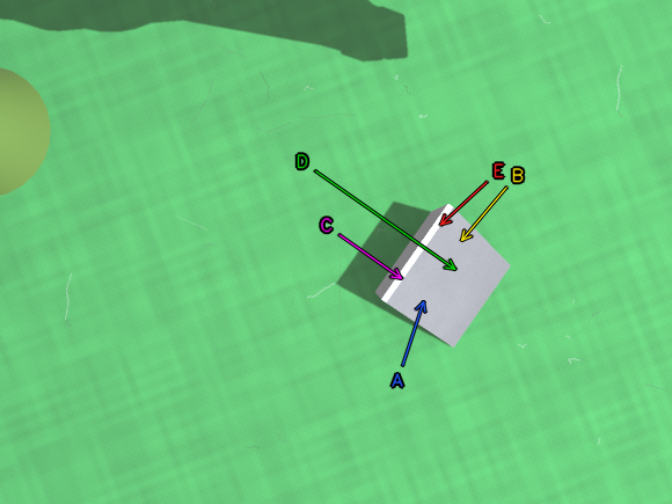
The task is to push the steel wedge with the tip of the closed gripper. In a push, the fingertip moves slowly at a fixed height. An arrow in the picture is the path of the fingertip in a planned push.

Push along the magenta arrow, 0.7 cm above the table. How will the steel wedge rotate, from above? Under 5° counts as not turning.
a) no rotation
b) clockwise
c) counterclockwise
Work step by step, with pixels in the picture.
The push goes from (339, 234) to (401, 278).
In the picture, it goes mostly right.
The center of mass is at (436, 272).
The push's line passes below the center of mass.
Pushing right, below the center of mass, turns it counterclockwise.
Answer: c
